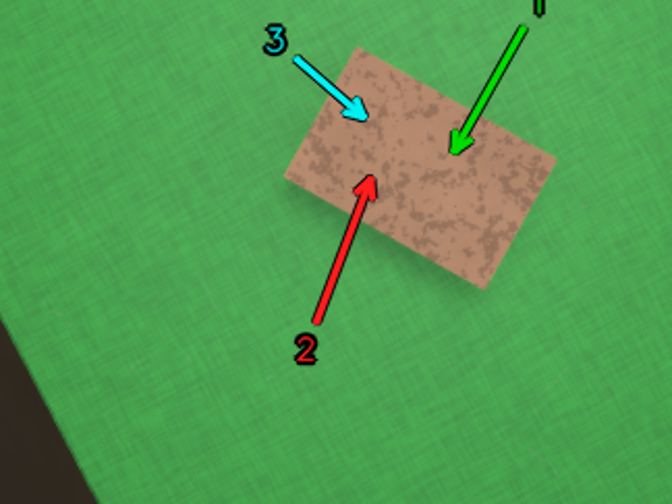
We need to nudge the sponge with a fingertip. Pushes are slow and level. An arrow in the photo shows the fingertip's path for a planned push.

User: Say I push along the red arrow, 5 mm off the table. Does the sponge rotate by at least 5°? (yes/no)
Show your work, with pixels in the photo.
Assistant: The push goes from [316, 321] to [370, 179].
In the photo, it goes mostly up.
The center of mass is at [418, 167].
The push's line passes left of the center of mass.
Pushing up, left of the center of mass, turns it clockwise.
Answer: yes
